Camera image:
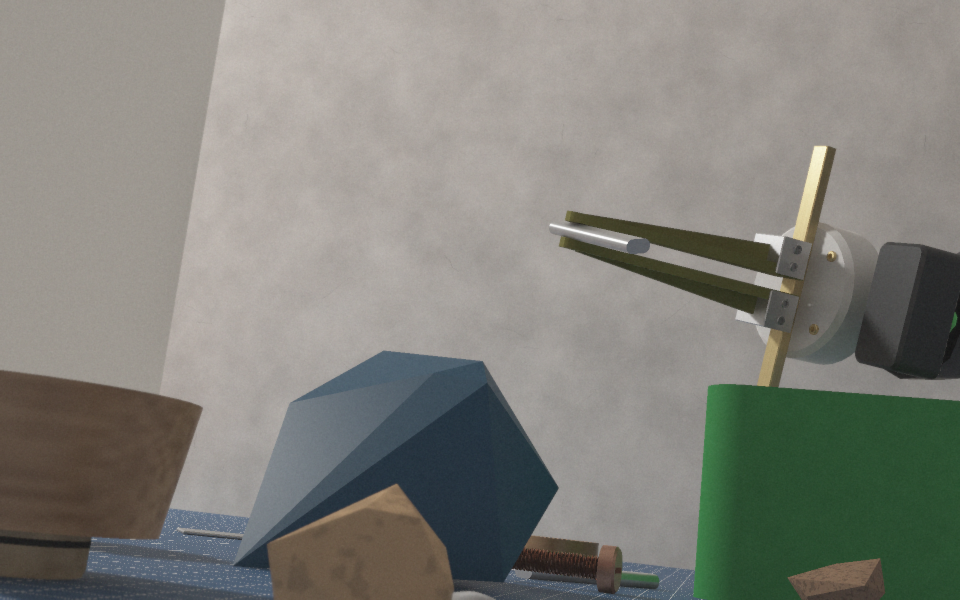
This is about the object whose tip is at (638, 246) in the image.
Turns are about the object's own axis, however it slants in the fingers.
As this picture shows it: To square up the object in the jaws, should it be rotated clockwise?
yes
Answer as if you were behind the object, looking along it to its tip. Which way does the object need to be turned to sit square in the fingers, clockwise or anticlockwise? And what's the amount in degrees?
15° anticlockwise
